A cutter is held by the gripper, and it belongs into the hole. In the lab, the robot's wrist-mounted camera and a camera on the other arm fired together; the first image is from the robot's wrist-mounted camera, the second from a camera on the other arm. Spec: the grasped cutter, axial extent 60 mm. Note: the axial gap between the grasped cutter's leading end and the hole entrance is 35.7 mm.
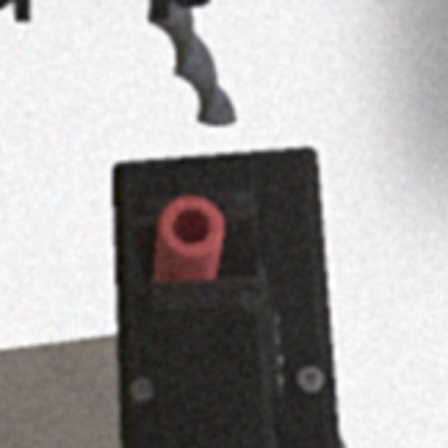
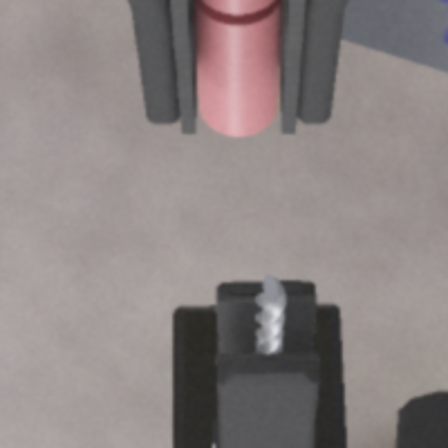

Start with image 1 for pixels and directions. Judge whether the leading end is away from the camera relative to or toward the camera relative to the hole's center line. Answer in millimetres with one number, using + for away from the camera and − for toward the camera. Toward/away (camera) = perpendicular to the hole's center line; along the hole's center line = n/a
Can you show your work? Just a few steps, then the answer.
Image 1: leading end at (217, 119), hole at (190, 226)
Image 2: leading end at (270, 289), hole at (238, 106)
Let g be the gap along the axis, d the offset away from image 1's camera, and s the offset to the right in image 1
s ≈ 1.3 mm
In image 1 it looks 10.5 mm out along the axis: 0.39 g + 0.92 d - 0.01 s = 10.5
In image 2 it looks 22.3 mm out along the axis: 0.61 g + 0.14 d + 0.78 s = 22.3
Solving: g = 35.8 mm, d = -3.7 mm
So: -3.7

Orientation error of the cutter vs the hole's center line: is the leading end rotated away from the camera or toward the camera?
away

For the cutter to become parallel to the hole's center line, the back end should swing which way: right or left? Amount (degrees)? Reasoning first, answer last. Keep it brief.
Leading end at (217, 119)
20 mm back along its center line: (171, 19)
If it were straight, that would be at (233, 10)
The difference has a component of 60.3 px left
At about 11.89 px/mm, that's 60.3 / 11.89 = 5.1 mm
Its back end leans asin(5.1 / 20) = 15° that way, so its leading end points right
So: 15 deg right
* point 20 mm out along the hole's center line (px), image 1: (200, 152)
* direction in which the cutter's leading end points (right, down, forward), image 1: [0.26, 0.25, 0.93]
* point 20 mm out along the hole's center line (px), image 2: (238, 216)
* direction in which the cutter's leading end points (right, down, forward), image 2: [-0.01, -0.13, -0.99]
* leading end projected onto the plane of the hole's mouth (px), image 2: (278, 110)
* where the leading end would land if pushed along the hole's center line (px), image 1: (197, 257)
